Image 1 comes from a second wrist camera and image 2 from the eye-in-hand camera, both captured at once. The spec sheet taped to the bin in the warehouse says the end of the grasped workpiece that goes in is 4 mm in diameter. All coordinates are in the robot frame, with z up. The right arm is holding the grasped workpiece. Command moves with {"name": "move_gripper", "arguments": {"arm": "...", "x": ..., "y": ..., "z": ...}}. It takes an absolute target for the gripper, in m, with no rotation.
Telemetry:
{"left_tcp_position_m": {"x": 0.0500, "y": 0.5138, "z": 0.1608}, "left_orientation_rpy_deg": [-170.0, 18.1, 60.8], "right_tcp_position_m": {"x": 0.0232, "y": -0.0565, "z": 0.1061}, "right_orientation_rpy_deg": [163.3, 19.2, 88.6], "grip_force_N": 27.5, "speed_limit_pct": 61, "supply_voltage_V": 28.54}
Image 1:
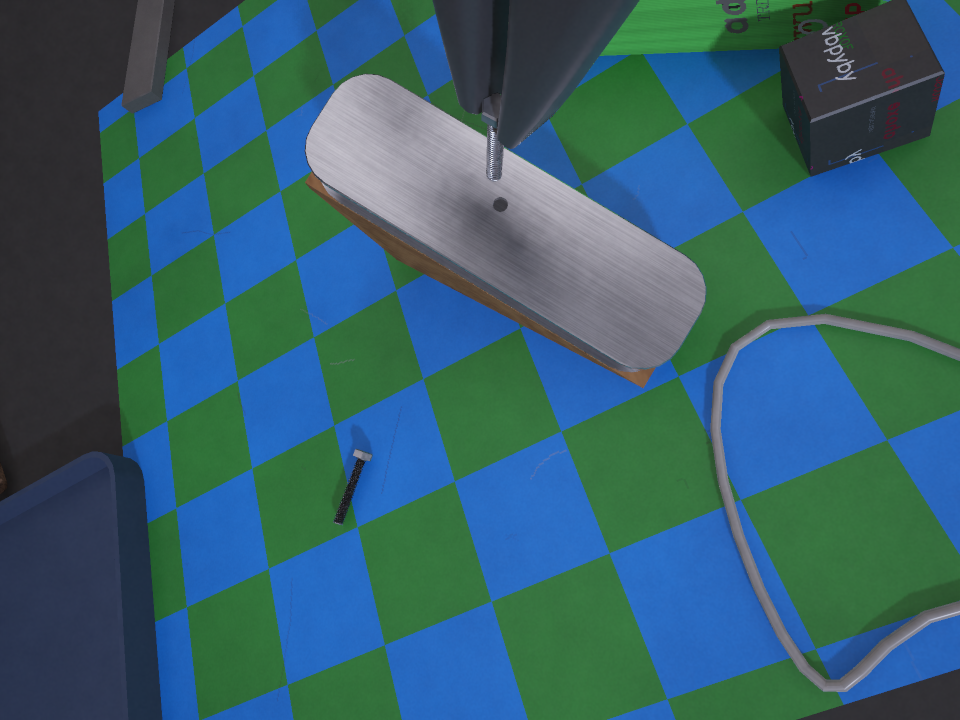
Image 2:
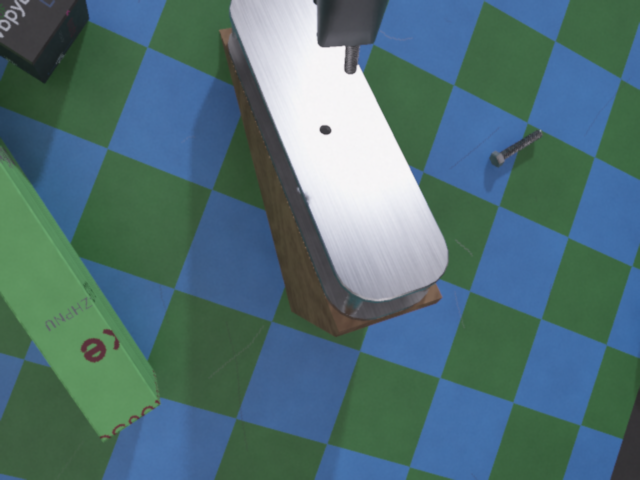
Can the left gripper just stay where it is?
{"name": "move_gripper", "arguments": {"arm": "left", "x": 0.0500, "y": 0.5138, "z": 0.1608}}
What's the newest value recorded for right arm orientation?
[163.3, 19.2, 88.6]
